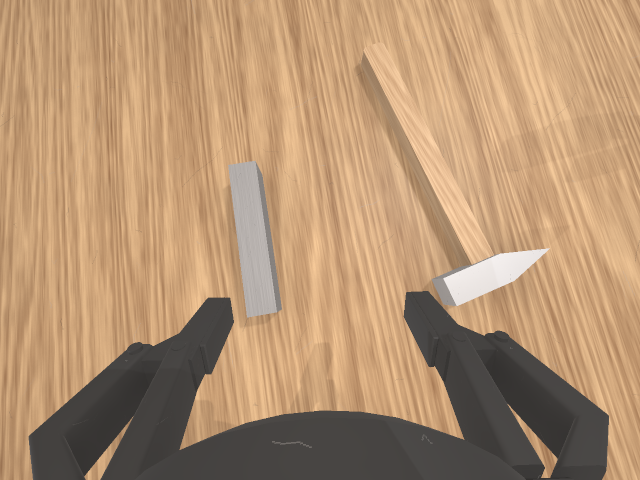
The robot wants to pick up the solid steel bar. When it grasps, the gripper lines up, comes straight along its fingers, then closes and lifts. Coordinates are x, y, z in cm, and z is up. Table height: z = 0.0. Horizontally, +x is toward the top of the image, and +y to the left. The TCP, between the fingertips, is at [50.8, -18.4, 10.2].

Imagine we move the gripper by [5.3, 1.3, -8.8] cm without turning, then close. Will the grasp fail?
Yes.
